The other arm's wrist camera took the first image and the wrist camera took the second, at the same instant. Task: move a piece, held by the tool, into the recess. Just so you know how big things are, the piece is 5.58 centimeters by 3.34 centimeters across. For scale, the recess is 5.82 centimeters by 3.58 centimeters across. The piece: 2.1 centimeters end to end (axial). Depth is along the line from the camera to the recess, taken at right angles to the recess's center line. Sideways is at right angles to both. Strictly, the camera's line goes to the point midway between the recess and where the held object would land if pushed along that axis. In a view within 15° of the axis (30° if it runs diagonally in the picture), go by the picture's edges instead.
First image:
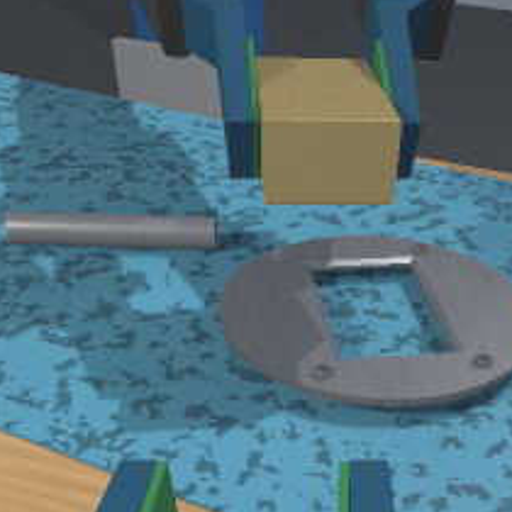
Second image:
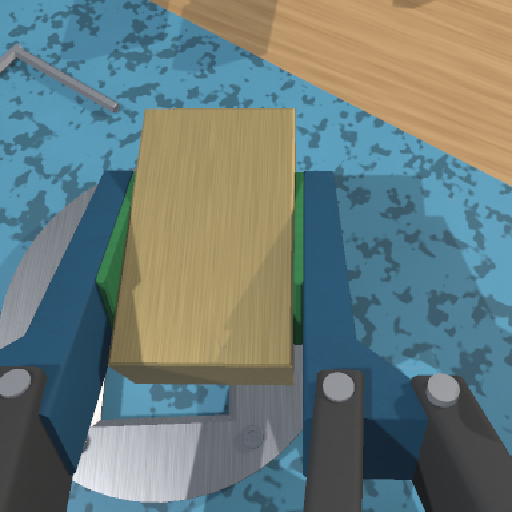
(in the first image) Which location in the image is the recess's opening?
(378, 303)
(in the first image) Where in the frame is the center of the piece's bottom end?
(318, 165)
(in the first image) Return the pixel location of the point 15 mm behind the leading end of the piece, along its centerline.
(319, 109)
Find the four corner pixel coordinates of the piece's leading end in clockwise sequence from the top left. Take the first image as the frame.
(256, 132), (360, 133), (391, 204), (266, 204)
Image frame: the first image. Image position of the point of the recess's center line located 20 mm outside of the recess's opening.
(383, 245)
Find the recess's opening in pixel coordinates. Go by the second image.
(169, 313)
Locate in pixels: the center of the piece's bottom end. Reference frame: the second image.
(222, 259)
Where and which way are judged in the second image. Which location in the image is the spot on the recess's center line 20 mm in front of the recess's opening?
(155, 292)
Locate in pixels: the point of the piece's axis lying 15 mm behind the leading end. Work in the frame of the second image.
(214, 234)
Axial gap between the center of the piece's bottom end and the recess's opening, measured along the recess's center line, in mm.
44 mm
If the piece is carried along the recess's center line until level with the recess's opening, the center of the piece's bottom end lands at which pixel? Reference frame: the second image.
(239, 313)
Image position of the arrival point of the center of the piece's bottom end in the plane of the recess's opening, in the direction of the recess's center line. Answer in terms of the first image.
(314, 305)
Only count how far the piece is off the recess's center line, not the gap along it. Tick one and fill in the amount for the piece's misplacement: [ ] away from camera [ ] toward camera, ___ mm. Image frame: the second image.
Toward camera, 10 mm
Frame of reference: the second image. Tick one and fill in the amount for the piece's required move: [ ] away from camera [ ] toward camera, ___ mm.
Away from camera, 10 mm
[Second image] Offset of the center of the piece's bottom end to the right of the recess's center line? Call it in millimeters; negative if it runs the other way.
18
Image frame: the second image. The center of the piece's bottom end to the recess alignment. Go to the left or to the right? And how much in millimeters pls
18 mm left
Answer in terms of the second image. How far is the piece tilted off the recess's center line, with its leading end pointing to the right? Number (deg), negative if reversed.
0.5
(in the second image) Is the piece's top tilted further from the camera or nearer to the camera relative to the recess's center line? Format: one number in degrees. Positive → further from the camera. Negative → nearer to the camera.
-0.3
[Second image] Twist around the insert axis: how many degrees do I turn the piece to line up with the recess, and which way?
2.9°, counterclockwise
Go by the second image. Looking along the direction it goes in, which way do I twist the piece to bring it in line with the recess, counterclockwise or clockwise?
Twist it 2.9° counterclockwise.
